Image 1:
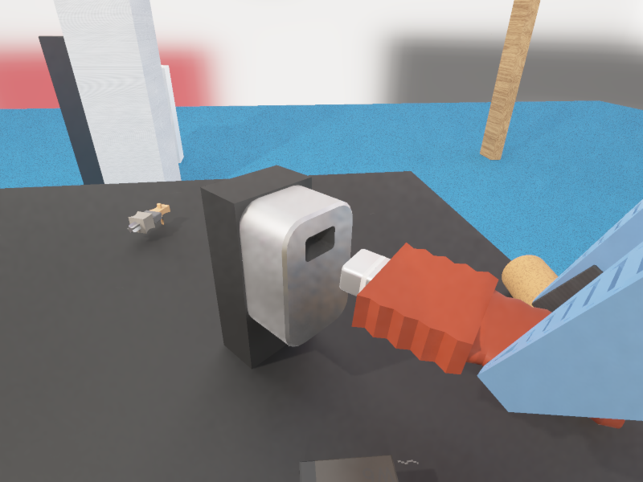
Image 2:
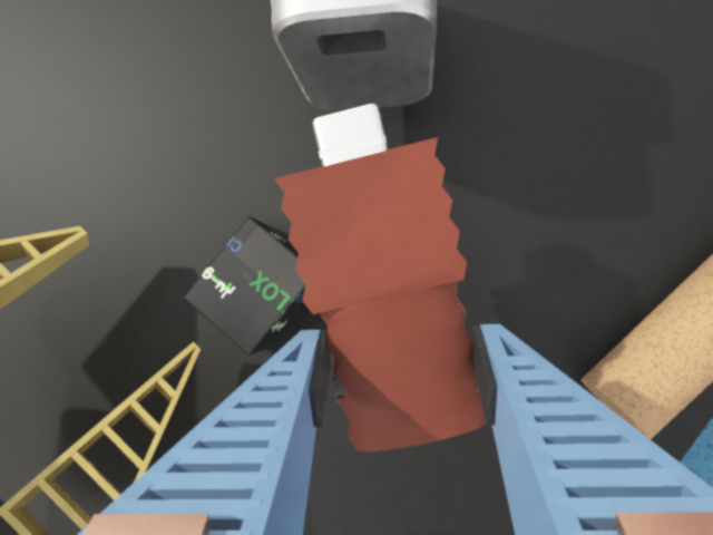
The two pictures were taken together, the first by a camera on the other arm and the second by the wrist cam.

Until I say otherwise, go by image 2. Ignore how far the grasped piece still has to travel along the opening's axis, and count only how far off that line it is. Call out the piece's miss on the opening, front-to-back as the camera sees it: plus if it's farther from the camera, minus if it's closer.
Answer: +2.3 mm
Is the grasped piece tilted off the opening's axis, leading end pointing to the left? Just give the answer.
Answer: yes
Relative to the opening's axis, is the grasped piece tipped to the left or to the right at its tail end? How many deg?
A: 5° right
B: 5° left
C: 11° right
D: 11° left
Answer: C
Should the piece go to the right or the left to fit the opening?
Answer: It should go to the right.
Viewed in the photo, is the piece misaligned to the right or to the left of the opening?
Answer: Left
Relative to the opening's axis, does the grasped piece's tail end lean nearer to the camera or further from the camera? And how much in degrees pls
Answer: 3° further
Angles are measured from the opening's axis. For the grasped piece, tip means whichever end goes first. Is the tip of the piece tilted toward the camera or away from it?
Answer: toward
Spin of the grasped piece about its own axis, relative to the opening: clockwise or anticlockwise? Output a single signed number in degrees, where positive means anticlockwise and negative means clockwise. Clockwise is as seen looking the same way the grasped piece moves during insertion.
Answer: -2
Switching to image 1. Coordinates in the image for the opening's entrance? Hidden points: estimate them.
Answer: [320, 243]
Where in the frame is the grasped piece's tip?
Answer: [351, 268]
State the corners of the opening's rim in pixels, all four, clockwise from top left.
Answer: [305, 239], [335, 224], [334, 247], [305, 263]
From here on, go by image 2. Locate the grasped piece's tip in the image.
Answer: [345, 116]
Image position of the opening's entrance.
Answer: [352, 43]
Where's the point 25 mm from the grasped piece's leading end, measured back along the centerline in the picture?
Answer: [368, 211]
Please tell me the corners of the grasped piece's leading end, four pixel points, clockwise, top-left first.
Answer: [312, 119], [375, 102], [377, 114], [318, 129]
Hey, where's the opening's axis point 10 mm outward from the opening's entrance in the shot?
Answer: [353, 81]
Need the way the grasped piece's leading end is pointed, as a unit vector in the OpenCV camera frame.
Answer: [-0.23, -0.97, 0.00]
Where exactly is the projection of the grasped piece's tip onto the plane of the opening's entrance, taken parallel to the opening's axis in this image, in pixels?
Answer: [343, 47]
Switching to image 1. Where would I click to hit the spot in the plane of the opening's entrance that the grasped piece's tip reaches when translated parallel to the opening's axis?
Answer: [316, 250]
